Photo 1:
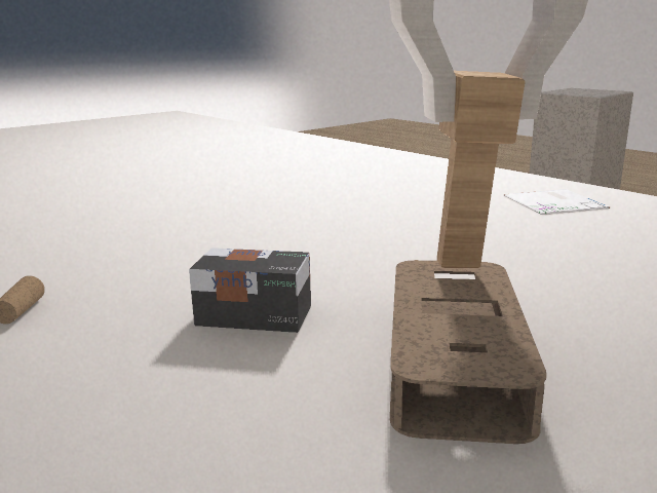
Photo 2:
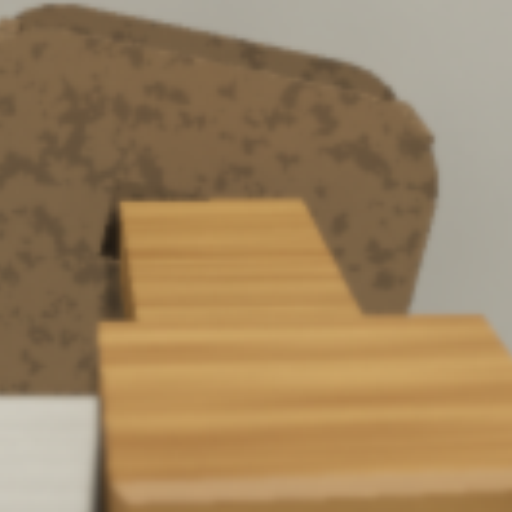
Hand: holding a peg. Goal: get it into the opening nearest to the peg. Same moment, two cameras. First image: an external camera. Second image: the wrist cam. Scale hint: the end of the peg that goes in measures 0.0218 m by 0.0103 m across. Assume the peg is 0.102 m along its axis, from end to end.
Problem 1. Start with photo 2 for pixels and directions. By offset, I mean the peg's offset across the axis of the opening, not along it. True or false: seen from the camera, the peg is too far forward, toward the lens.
True

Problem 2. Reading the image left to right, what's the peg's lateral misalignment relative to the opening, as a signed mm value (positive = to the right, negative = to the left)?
+2 mm

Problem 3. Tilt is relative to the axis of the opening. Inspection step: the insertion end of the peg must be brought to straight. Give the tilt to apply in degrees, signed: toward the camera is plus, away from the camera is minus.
-2°

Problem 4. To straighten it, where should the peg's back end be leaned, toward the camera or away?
It should be leaned toward the camera.

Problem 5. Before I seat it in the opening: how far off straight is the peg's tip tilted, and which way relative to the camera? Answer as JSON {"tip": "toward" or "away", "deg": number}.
{"tip": "toward", "deg": 2}

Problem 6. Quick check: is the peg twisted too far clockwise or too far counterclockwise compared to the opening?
counterclockwise

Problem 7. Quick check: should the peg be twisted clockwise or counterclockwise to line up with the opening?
clockwise

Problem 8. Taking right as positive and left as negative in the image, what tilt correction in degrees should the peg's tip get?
4°

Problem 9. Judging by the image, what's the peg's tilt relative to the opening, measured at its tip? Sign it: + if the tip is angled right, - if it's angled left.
-4°

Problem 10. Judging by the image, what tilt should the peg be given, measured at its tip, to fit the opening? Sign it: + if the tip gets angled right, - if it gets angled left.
4°
